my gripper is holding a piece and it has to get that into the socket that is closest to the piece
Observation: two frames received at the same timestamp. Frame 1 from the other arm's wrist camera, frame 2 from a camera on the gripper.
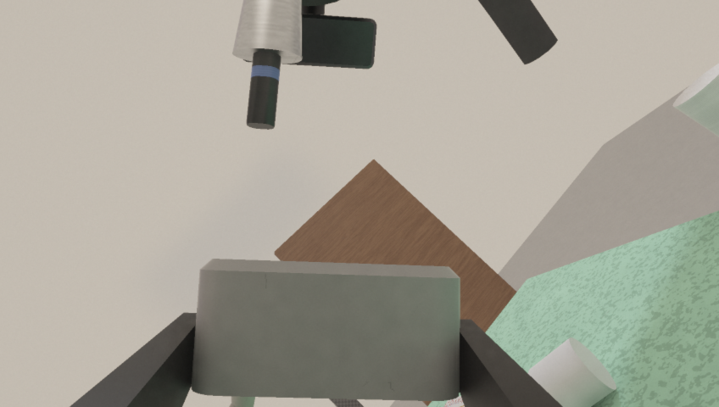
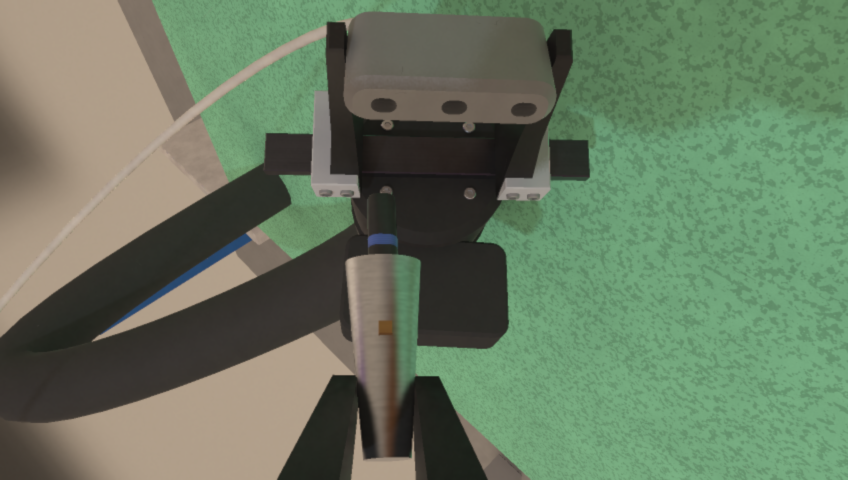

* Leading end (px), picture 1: (260, 126)
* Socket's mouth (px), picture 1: (251, 260)
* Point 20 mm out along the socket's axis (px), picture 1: (257, 165)
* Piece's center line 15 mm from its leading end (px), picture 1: (266, 60)
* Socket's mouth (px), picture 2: (383, 105)
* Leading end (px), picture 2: (381, 198)
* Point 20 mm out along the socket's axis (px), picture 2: (382, 169)
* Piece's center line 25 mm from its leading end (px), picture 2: (384, 302)
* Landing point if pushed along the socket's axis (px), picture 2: (383, 101)
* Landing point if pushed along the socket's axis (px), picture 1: (252, 260)
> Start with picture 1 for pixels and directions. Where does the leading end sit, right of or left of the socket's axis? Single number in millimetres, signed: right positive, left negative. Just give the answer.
0
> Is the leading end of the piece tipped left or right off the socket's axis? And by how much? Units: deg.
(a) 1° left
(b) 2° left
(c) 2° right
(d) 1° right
b
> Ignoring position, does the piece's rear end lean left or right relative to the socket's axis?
Right
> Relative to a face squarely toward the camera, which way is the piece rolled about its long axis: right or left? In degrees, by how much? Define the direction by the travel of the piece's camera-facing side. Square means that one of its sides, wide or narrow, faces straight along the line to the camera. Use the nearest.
13° left
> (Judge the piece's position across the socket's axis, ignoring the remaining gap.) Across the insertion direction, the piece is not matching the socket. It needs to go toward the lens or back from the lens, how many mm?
Toward the lens, 1 mm.
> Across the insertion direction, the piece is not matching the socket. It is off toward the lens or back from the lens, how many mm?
Back from the lens, 1 mm.
